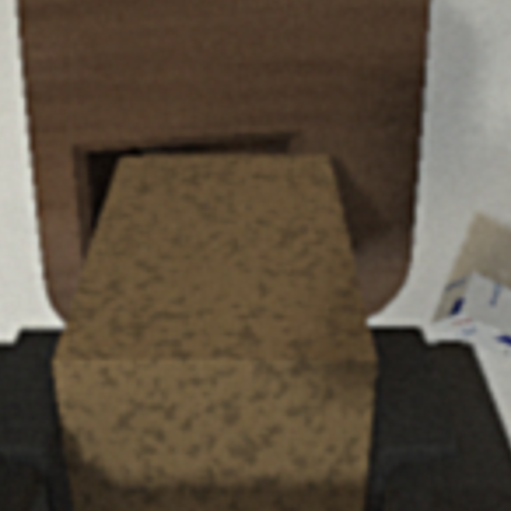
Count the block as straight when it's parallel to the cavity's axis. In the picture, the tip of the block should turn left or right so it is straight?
left
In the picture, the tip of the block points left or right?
right
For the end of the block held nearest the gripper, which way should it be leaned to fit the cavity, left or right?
right
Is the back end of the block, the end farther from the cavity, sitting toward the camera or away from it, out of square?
Toward the camera
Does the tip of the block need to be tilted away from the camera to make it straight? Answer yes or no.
no
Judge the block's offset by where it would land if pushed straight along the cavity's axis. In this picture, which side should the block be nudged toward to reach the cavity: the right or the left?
It should be nudged toward the left.
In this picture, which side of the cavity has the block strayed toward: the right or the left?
It has strayed toward the right.
